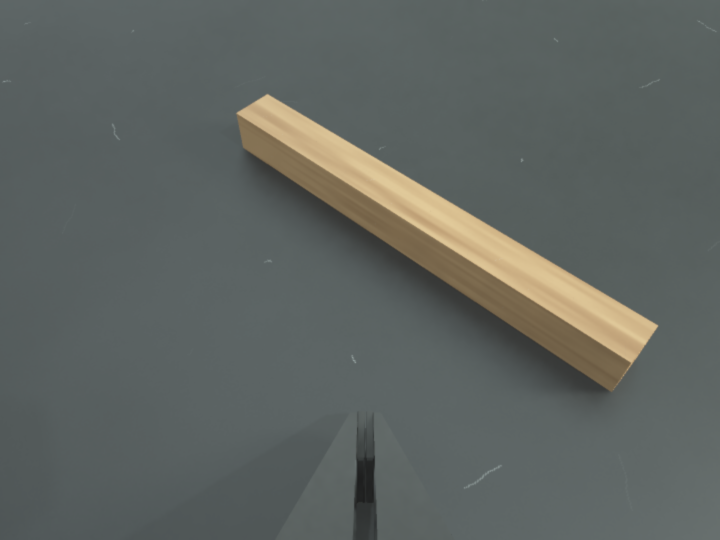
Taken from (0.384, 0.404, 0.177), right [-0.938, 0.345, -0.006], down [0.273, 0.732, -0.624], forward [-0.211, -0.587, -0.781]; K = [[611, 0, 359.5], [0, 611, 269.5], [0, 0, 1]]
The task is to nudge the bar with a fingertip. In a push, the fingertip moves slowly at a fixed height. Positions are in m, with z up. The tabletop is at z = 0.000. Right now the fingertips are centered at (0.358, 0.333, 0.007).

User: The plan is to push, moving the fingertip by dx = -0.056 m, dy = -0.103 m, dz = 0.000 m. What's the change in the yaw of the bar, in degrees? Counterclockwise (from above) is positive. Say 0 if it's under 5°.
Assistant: -13

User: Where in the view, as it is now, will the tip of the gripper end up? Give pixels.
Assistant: (403, 164)

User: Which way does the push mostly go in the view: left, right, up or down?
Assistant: up

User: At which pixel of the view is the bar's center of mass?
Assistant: (413, 220)
